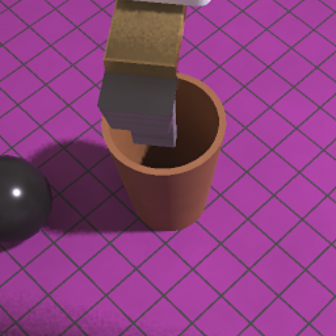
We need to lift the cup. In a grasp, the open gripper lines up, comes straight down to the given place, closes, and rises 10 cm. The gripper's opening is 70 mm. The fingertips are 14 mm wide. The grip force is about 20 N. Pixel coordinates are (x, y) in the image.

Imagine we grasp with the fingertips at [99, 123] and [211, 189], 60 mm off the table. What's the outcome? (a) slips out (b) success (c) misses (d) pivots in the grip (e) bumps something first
b
